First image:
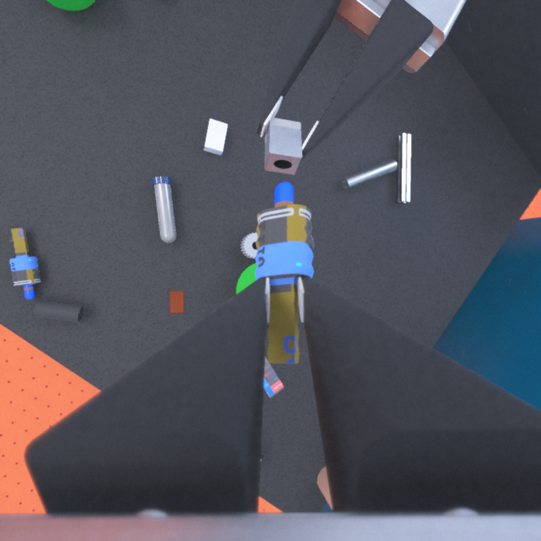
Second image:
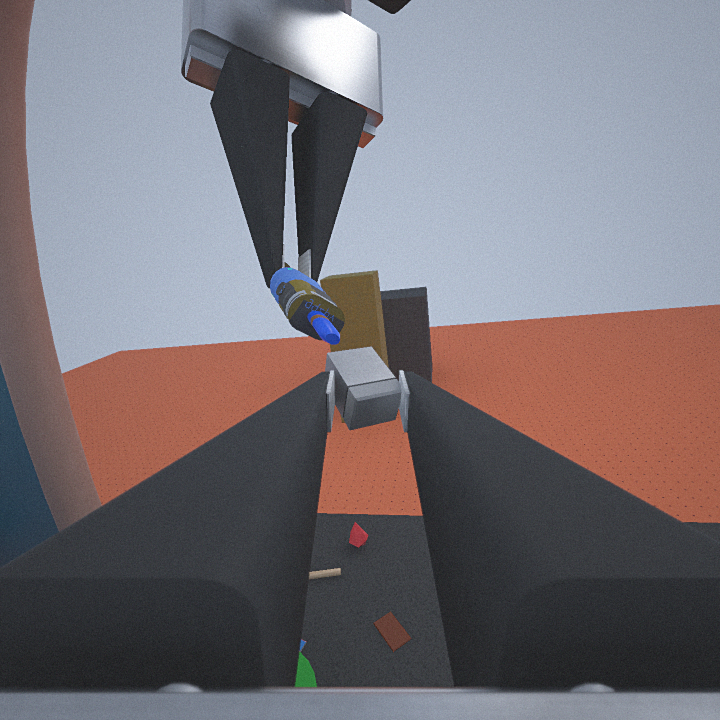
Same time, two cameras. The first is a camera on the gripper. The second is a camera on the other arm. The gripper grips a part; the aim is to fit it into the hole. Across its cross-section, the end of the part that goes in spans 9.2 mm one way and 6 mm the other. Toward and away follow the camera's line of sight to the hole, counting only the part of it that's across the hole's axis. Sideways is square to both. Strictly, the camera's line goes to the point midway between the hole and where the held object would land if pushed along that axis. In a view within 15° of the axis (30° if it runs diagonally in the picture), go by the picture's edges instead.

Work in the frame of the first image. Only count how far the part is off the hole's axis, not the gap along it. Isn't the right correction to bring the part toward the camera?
No
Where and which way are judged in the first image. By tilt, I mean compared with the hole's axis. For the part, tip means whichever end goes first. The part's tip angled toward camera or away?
toward
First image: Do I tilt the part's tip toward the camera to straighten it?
No.
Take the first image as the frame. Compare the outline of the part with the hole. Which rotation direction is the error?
Counterclockwise
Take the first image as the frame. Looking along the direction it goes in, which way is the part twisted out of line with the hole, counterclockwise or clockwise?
It's twisted 33° counterclockwise out of line.
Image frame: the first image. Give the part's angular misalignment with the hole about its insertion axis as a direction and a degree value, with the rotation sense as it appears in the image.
anticlockwise 33 deg
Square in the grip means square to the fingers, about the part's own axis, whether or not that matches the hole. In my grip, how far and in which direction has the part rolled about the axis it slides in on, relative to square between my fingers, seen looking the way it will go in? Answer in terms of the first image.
20° counterclockwise
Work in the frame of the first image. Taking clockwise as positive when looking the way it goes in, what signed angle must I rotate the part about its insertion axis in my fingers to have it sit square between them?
20°
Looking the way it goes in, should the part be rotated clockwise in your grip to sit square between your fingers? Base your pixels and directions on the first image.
Yes
